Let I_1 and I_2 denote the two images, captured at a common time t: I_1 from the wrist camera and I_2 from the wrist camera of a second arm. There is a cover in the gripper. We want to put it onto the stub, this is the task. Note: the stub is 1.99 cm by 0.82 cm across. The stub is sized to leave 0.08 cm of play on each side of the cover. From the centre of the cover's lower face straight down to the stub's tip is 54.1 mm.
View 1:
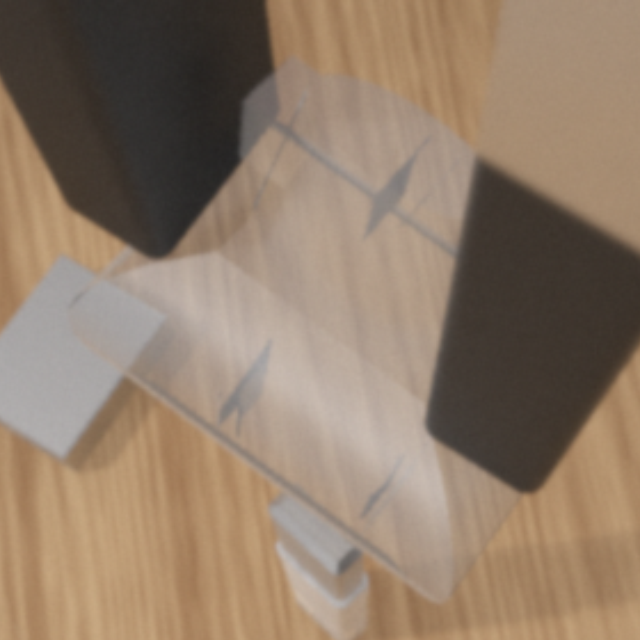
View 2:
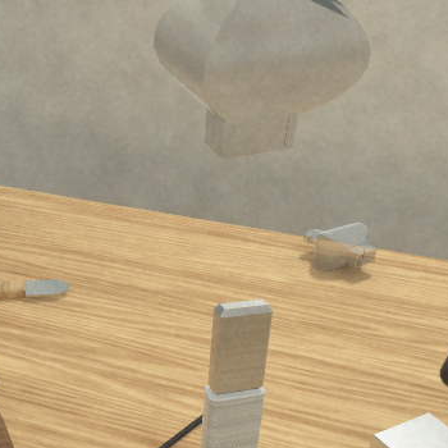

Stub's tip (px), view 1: (315, 526)
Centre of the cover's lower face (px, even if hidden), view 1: (313, 454)
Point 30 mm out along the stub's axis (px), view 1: (307, 482)
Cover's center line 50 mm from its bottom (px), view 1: (380, 228)
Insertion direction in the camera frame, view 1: [0.00, 0.21, 0.98]
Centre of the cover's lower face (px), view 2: (248, 145)
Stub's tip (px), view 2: (243, 304)
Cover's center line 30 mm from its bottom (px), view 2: (261, 39)
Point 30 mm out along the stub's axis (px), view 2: (252, 221)
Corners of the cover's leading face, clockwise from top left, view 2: (202, 142), (272, 131), (294, 148), (222, 160)
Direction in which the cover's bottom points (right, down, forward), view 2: [-0.05, 0.75, 0.65]
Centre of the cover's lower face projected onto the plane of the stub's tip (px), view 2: (233, 304)
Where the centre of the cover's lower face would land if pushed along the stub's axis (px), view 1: (326, 541)
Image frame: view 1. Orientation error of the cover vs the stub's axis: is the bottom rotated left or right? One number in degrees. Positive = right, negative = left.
-9
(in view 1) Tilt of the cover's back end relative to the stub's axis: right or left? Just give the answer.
Right
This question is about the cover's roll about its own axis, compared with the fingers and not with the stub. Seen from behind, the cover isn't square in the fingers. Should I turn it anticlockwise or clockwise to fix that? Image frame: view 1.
anticlockwise
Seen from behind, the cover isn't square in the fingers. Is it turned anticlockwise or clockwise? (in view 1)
clockwise
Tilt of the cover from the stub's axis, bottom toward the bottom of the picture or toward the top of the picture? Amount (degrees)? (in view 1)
Down, 6°
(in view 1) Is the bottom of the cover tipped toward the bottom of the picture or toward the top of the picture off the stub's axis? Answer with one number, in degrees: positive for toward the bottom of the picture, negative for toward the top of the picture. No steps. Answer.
6
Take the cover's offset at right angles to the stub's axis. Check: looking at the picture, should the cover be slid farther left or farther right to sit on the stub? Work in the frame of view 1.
Farther left
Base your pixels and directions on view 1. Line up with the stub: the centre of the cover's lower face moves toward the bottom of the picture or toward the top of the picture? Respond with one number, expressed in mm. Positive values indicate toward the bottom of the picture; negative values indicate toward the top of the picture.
-2.9
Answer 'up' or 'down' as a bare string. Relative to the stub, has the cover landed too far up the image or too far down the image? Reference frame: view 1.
down
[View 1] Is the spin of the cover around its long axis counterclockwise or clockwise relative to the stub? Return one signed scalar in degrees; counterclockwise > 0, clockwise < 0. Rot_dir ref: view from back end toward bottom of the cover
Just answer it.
8
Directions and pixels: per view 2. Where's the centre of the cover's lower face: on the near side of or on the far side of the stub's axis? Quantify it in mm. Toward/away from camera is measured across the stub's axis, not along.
Near side, 1.0 mm
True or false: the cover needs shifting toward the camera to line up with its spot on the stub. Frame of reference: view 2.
False
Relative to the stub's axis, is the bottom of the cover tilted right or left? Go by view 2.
Left
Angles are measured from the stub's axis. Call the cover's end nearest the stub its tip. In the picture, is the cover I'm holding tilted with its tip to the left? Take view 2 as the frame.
Yes
